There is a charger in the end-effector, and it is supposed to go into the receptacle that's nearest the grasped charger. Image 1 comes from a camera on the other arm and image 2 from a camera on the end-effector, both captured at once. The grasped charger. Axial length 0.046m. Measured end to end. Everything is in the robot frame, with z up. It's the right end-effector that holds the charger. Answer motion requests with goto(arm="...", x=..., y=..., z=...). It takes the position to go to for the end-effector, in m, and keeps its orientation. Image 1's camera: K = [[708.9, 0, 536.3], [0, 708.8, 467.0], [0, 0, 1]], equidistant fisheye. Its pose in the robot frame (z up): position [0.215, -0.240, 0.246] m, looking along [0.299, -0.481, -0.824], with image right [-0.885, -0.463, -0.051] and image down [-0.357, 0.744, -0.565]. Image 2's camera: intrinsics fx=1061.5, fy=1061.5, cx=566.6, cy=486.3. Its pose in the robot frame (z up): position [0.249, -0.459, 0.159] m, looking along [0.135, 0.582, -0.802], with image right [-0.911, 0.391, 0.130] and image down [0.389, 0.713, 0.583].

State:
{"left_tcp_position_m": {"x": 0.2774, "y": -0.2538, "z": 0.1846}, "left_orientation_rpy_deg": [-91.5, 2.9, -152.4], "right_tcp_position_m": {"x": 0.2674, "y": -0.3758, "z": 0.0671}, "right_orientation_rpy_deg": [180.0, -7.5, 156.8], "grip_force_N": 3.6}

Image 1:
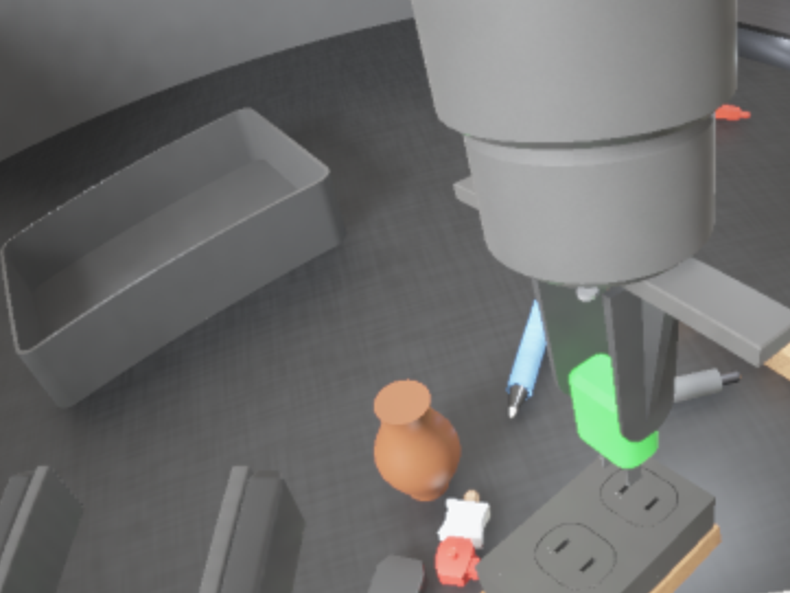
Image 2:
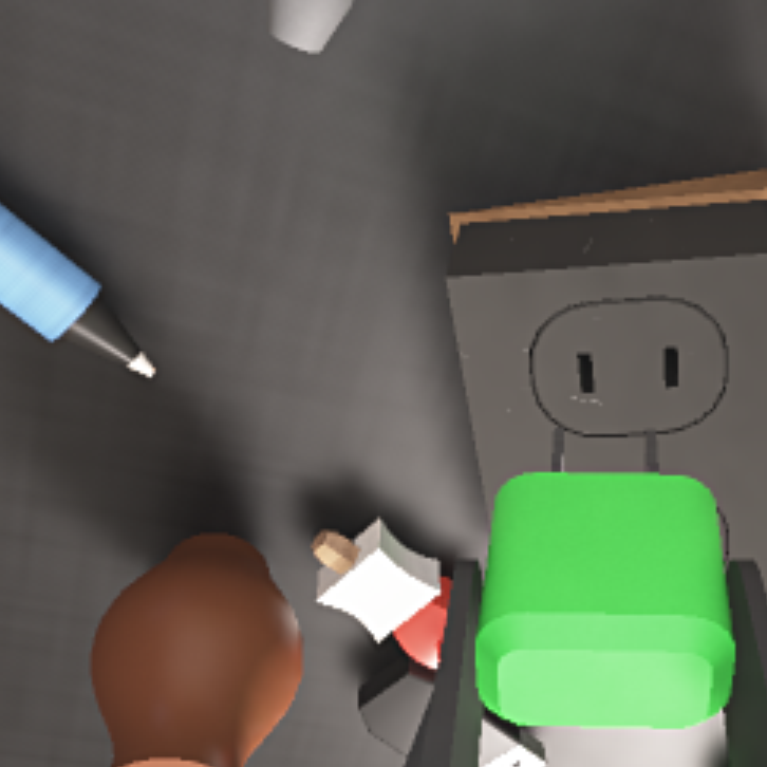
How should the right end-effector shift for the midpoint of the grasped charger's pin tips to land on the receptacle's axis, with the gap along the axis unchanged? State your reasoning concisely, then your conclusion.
Now at {"x": 0.2674, "y": -0.3758, "z": 0.0671}
Move by {"x": -0.0047, "y": -0.0024, "z": 0.0006}
x: 0.2674 - 0.0047 = 0.2627
y: -0.3758 - 0.0024 = -0.3782
z: 0.0671 + 0.0006 = 0.0677
Final answer: goto(arm="right", x=0.2627, y=-0.3782, z=0.0677)
